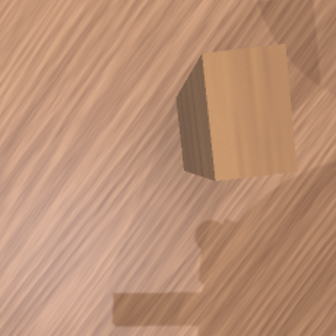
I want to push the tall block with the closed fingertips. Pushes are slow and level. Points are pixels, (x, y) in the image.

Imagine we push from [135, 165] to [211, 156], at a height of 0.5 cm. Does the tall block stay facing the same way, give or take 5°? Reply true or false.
false
